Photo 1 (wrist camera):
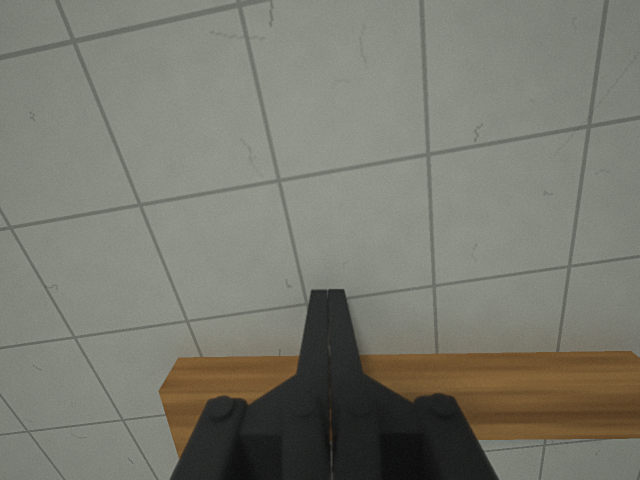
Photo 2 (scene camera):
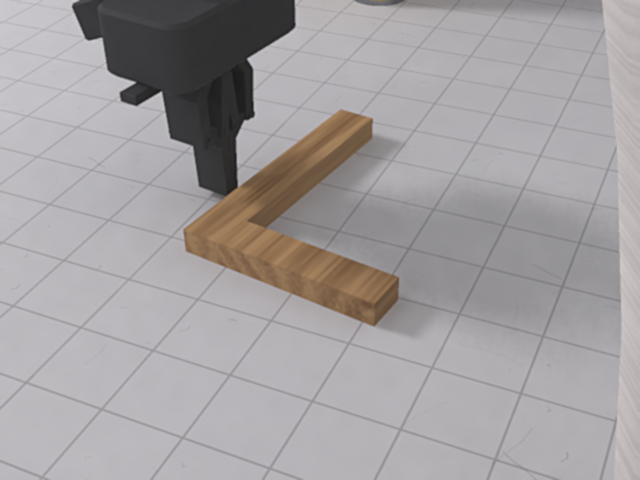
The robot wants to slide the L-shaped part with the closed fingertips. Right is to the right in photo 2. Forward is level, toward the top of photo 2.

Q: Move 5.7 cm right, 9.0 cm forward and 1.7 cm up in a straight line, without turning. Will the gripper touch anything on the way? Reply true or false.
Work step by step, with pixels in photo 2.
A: Path of the gripper's tip: (218, 187) to (311, 95)
Height above the table: 0.5 cm to 2.2 cm
Nothing is in the way.
Answer: false
